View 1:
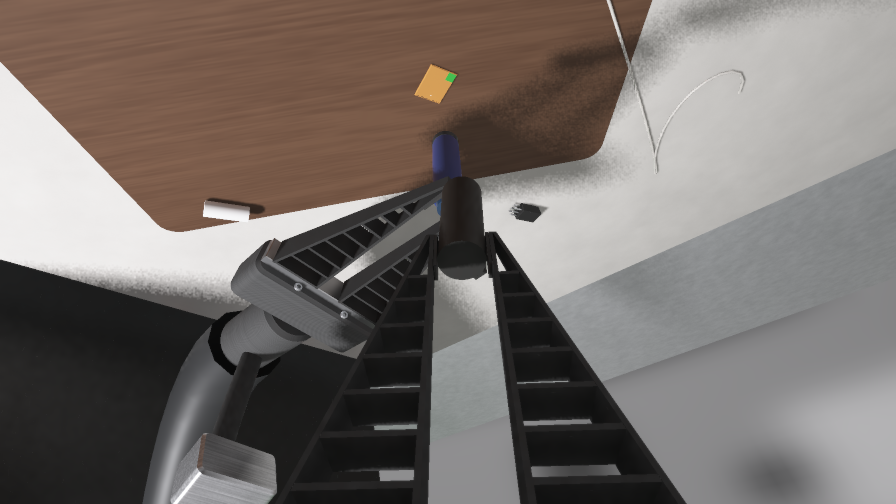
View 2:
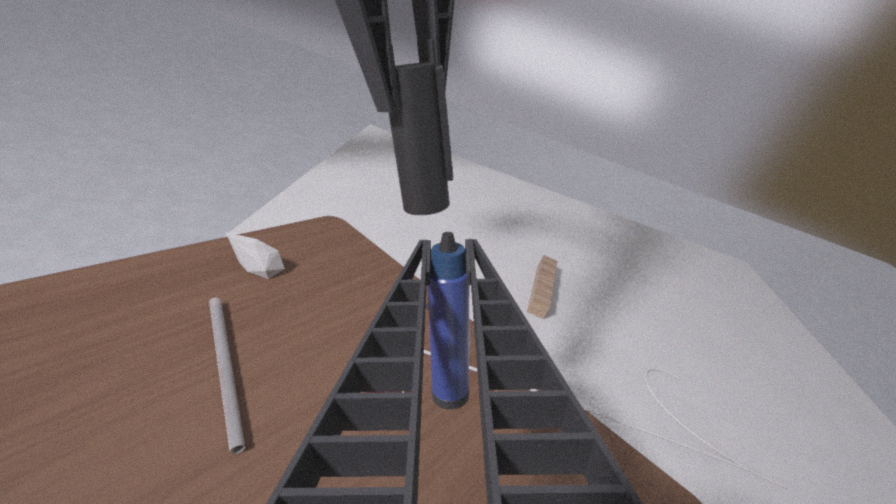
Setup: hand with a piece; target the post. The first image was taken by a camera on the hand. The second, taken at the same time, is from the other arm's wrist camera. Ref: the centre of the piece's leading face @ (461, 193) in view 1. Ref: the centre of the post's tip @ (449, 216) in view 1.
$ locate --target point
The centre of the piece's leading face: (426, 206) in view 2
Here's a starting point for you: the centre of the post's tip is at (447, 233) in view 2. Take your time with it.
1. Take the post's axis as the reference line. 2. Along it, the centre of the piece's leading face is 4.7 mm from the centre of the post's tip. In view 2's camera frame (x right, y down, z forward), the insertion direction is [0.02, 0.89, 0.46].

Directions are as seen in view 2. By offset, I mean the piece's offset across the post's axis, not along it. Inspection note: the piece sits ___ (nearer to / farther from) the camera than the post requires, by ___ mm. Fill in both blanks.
Farther from, 15 mm
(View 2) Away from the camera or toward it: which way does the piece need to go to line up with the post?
toward
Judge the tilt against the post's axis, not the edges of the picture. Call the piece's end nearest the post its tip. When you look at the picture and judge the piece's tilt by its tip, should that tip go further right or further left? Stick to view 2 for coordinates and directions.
The tip should go further left.
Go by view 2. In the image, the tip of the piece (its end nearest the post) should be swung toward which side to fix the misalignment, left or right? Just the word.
left
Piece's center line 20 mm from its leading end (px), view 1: (461, 217)
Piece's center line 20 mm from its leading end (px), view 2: (420, 154)
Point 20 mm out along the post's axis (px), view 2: (446, 179)
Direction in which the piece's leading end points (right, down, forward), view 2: [0.10, 0.88, 0.46]
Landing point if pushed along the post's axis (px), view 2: (427, 218)
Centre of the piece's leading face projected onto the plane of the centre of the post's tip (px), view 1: (461, 188)
